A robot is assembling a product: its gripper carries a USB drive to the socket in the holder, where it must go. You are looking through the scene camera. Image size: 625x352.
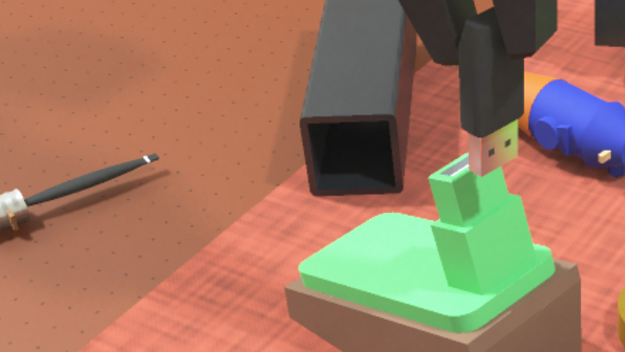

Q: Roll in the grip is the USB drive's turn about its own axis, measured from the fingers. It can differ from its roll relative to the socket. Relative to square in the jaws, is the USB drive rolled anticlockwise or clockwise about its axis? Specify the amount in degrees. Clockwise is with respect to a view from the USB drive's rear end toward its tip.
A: clockwise, 24°
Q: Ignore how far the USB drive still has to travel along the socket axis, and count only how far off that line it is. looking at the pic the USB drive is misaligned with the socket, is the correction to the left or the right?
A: to the left
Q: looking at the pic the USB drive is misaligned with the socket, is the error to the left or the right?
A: to the right
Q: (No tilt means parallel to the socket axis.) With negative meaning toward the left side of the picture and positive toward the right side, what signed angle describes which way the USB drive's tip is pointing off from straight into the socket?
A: -11°
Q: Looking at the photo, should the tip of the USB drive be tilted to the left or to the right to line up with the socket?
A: To the right.
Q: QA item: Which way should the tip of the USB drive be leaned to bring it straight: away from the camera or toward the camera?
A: The tip should be leaned 14° toward the camera.
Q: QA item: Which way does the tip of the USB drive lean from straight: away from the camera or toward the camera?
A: The tip leans 14° away from the camera.
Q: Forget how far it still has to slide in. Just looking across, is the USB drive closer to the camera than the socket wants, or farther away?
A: closer
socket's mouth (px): (462, 164)
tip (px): (493, 163)
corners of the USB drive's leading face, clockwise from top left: (468, 170), (504, 149), (518, 157), (481, 178)
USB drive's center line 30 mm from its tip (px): (491, 53)
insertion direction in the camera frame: [0.23, 0.87, 0.44]
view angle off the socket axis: 68°
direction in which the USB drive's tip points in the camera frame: [0.00, 0.78, 0.63]
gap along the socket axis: 0.0047 m
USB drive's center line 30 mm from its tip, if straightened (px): (461, 44)
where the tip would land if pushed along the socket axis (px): (498, 181)
